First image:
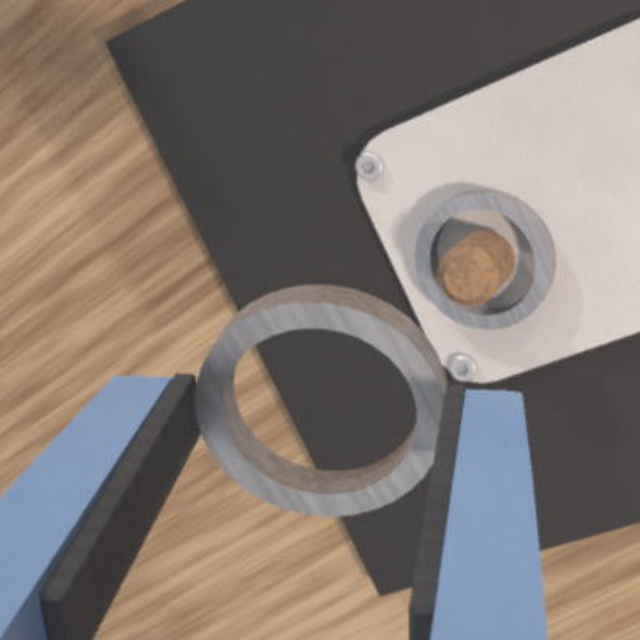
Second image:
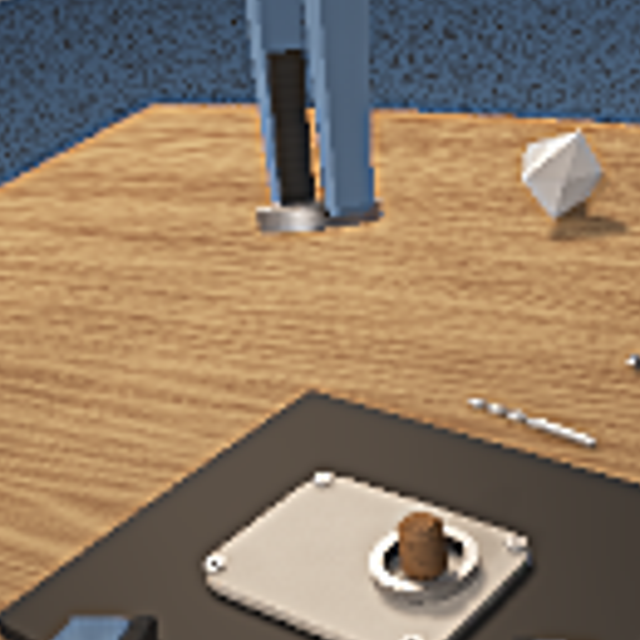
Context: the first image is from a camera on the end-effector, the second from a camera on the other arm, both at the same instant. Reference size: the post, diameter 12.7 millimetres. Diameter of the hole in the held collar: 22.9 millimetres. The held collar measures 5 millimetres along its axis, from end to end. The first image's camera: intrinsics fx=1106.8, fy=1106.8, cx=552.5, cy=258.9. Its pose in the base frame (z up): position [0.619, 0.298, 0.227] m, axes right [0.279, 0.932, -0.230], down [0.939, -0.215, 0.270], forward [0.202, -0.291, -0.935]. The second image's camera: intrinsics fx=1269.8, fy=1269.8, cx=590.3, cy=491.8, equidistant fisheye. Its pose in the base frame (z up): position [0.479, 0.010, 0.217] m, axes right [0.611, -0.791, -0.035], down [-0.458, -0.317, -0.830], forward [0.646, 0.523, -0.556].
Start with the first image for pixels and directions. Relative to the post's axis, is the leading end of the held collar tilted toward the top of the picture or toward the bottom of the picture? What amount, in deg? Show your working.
Leading end at (328, 392)
10 mm back along its center line: (312, 437)
If it were straight, that would be at (291, 426)
The difference has a component of 10.8 px toward the bottom of the picture
At about 8.06 px/mm, that's 10.8 / 8.06 = 1.3 mm
Its rear end leans asin(1.3 / 10) = 7° that way, so its leading end points toward the top of the picture
Final answer: up, 7°
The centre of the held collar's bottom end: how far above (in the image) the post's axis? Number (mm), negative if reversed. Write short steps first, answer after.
Leading end at (328, 392), post at (465, 279)
Gap along the axis ≈ 84.0 mm
Pushed straight on, it lands at (510, 226)
Its miss has a component of 55.5 px toward the top of the picture
Scale that way ≈ 4.92 px/mm
Offset = 55.5 / 4.92 = 11.3 mm
Final answer: 11.3
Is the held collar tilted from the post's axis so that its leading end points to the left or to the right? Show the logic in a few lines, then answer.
Leading end at (328, 392)
10 mm back along its center line: (312, 437)
If it were straight, that would be at (291, 426)
The difference has a component of 18.7 px to the right
At about 8.14 px/mm, that's 18.7 / 8.14 = 2.3 mm
Its rear end leans asin(2.3 / 10) = 13° that way, so its leading end points to the left
Final answer: left
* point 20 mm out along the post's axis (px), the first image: (431, 310)
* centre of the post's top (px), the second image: (418, 521)
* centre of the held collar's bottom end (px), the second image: (320, 224)
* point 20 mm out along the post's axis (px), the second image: (410, 456)
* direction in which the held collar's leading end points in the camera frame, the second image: [0.06, 0.95, 0.32]
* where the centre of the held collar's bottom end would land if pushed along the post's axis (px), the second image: (364, 520)
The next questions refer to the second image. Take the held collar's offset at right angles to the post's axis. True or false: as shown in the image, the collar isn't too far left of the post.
False
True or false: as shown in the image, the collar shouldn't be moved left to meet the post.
True
